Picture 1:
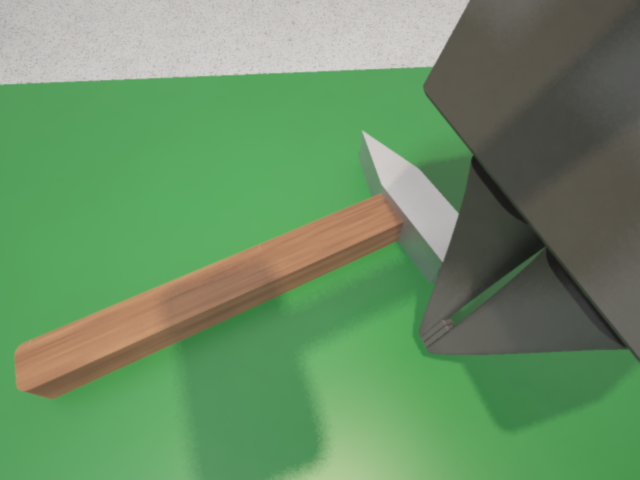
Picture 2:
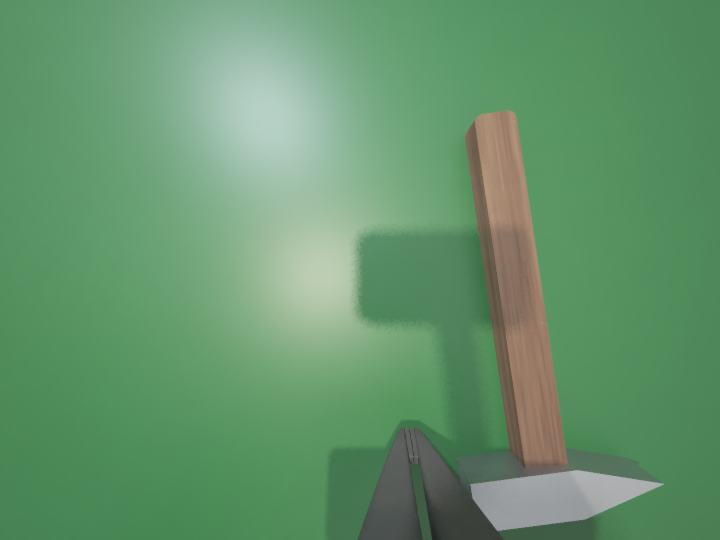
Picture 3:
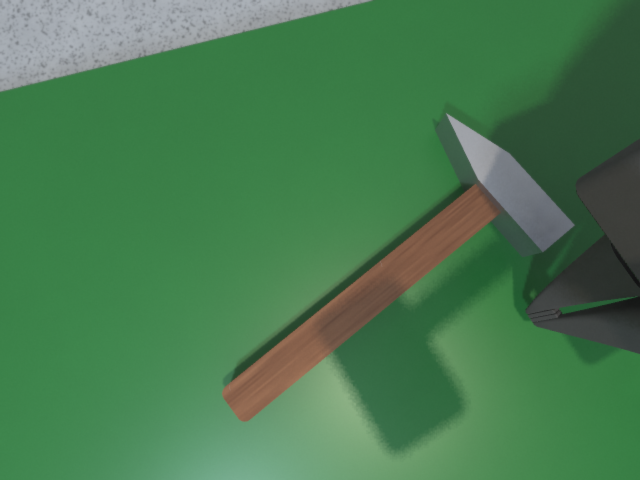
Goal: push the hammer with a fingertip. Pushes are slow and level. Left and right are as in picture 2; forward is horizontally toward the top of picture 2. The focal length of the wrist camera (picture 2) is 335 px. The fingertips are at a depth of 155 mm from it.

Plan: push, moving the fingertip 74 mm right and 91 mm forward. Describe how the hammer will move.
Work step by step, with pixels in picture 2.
The push goes from [408, 430] to [566, 235].
In picture 2, it goes mostly up.
The center of mass is at [534, 460].
The push's line passes left of the center of mass.
Pushing up, left of the center of mass, turns it clockwise.
Answer: It slides, and turns clockwise by about 20° (seen from above).
